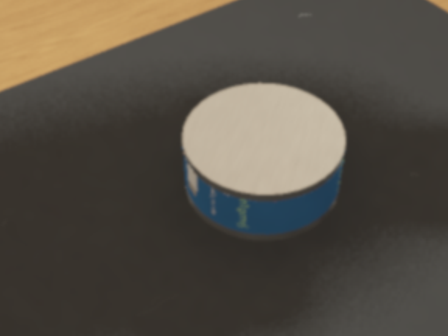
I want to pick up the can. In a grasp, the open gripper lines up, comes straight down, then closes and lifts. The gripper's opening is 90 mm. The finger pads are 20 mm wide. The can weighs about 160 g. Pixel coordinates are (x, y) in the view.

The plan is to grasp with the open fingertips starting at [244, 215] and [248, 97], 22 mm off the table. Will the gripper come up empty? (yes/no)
no
